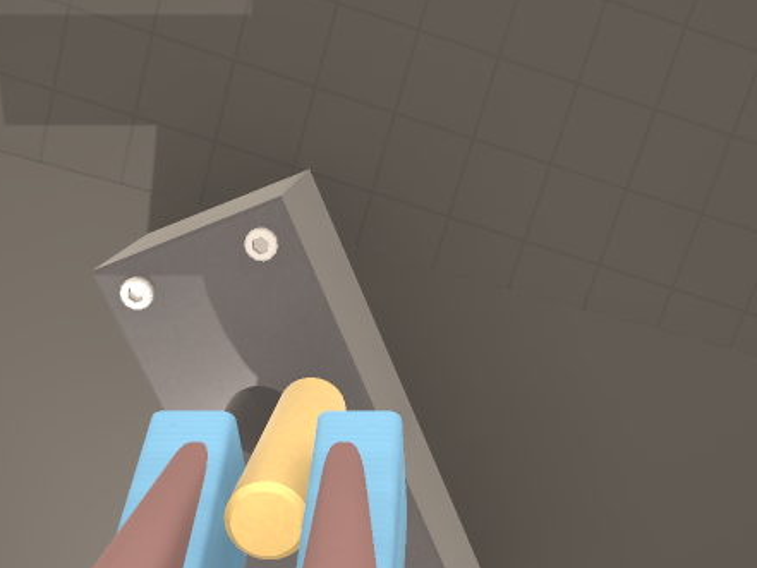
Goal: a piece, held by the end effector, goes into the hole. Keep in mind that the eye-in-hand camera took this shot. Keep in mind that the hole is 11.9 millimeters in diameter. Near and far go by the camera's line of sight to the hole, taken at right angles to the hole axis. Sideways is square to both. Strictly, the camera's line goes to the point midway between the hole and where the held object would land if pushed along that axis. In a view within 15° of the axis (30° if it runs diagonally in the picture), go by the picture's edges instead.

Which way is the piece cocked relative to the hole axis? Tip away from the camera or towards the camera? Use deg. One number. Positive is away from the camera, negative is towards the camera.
0
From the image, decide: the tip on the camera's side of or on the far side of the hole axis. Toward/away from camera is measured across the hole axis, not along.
camera's side
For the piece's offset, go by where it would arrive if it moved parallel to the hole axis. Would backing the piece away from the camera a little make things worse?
No
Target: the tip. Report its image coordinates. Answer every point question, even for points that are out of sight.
(313, 407)
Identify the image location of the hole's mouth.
(261, 421)
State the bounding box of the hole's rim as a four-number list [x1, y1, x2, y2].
[223, 386, 298, 456]
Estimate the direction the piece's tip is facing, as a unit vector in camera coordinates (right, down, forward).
[0.00, -0.33, 0.94]
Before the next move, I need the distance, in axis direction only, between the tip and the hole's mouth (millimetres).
4
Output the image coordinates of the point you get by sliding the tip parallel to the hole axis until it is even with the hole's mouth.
(316, 399)
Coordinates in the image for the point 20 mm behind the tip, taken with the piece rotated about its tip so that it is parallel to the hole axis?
(294, 454)
